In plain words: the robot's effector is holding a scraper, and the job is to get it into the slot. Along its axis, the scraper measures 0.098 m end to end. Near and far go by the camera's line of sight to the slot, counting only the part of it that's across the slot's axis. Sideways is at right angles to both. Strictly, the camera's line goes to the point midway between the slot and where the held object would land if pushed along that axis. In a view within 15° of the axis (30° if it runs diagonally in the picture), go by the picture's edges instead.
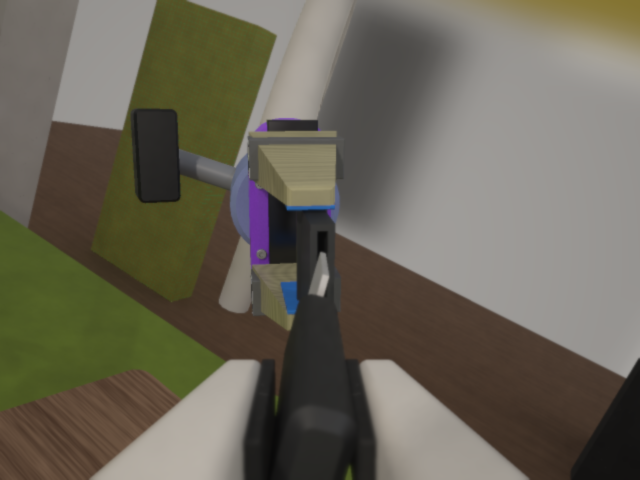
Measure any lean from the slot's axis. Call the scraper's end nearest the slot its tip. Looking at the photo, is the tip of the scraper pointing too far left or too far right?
It's pointing too far right.

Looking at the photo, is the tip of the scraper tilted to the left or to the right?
To the right.

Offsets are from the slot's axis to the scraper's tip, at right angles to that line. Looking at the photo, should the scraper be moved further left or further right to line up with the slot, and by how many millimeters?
Further right, 5.5 mm

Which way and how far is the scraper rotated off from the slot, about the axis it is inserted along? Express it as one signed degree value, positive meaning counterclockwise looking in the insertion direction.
-15°

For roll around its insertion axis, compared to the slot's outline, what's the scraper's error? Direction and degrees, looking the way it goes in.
Clockwise 15°

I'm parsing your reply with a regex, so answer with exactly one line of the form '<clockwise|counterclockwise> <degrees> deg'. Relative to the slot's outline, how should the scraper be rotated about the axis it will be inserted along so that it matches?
counterclockwise 15 deg

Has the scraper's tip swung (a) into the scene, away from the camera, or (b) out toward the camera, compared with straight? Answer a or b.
a

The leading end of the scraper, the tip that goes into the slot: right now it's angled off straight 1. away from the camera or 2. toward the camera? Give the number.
1

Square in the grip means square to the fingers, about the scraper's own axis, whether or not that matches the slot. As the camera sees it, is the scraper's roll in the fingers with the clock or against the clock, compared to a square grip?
with the clock
